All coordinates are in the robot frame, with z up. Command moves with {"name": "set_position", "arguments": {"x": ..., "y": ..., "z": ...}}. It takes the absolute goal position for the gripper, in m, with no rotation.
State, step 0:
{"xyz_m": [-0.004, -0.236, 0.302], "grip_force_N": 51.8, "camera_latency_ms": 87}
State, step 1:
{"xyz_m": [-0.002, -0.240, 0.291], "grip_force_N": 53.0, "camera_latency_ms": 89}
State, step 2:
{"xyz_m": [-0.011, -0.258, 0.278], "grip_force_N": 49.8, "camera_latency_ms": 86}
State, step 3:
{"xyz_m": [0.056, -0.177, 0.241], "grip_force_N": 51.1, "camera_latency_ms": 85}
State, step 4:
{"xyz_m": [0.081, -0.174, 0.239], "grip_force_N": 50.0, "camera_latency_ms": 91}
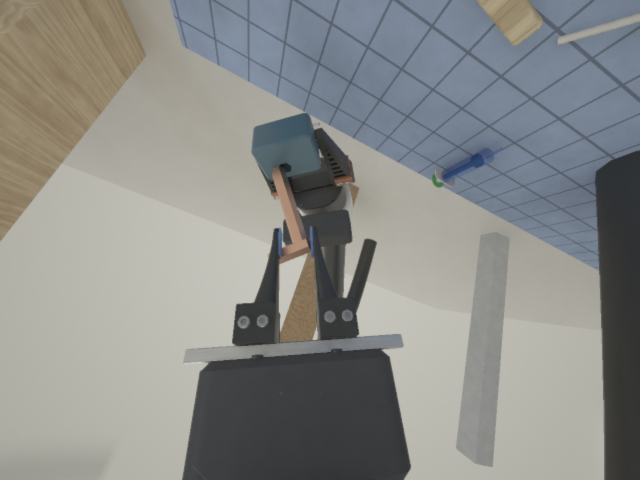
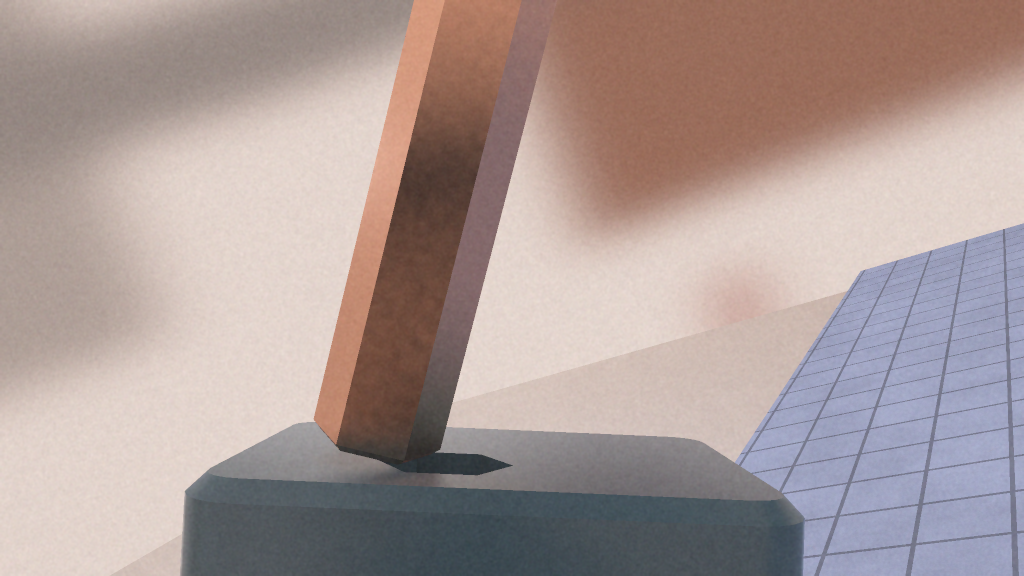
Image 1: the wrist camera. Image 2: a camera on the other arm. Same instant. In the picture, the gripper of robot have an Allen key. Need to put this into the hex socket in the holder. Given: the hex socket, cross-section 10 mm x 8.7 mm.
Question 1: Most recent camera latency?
91 ms
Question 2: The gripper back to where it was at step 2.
{"name": "set_position", "arguments": {"x": -0.011, "y": -0.258, "z": 0.278}}
